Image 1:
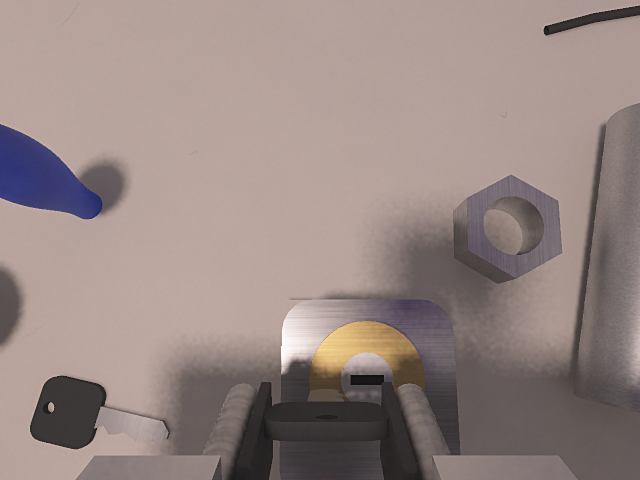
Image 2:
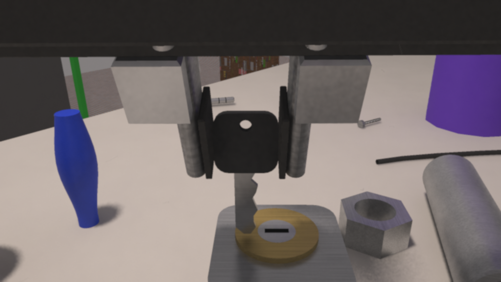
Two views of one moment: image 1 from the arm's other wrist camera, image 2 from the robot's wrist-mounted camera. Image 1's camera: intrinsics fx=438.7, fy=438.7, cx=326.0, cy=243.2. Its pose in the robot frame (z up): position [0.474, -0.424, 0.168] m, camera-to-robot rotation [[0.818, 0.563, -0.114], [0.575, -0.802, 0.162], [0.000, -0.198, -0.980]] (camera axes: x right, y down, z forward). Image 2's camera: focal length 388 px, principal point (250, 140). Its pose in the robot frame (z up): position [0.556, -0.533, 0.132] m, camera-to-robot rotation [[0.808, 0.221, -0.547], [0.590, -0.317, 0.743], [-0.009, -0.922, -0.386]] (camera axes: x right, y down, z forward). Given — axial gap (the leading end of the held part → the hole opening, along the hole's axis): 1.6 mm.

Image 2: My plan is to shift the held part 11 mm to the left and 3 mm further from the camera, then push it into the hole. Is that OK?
No. That move goes the wrong way. Move the held part 11 mm to the right and 3 mm further from the camera. Then slide it straight in.
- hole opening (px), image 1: (367, 379)
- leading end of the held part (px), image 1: (326, 392)
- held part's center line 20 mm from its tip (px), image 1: (326, 404)
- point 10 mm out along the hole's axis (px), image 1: (370, 384)
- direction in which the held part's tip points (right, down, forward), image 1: [0.00, 0.20, 0.98]
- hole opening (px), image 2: (276, 230)
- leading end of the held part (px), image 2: (247, 232)
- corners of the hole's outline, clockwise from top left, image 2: (264, 228), (288, 228), (289, 232), (264, 232)
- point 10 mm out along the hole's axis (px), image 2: (277, 208)
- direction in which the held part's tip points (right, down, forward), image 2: [0.01, 0.92, 0.39]
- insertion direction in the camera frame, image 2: [0.01, 0.92, 0.39]
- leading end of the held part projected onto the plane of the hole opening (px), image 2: (247, 235)
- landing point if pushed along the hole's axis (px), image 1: (326, 391)
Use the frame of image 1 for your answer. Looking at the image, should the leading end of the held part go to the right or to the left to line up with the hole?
right
